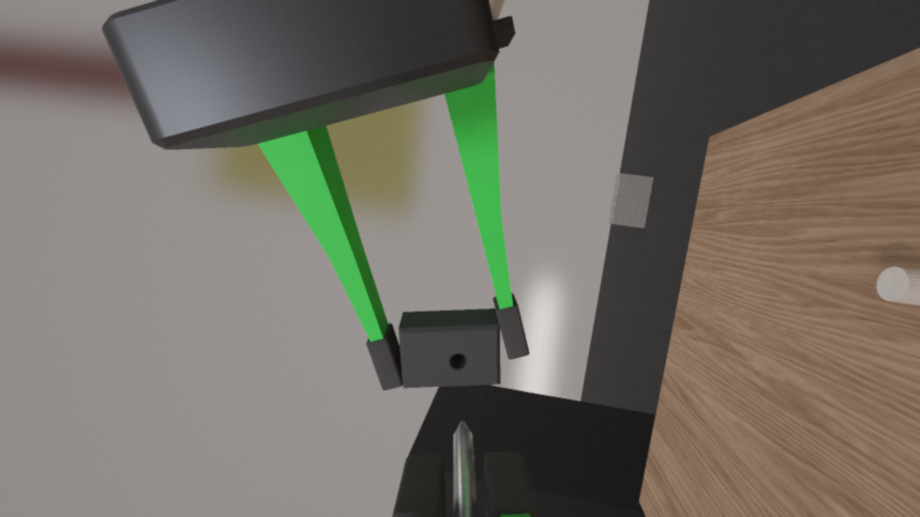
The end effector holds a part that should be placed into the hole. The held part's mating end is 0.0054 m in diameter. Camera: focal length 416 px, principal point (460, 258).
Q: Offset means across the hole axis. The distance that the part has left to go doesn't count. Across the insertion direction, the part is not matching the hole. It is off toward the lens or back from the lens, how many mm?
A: Toward the lens, 1.2 mm.
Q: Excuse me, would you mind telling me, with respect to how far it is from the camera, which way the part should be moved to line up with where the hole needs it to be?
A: Farther from the camera
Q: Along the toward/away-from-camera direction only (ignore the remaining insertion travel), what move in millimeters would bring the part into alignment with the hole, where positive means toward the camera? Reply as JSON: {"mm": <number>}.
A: {"mm": -1.2}
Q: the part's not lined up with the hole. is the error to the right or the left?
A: to the right
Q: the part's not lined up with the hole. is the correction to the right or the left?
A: to the left
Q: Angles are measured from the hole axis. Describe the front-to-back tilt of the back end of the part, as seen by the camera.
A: Leaning toward the camera
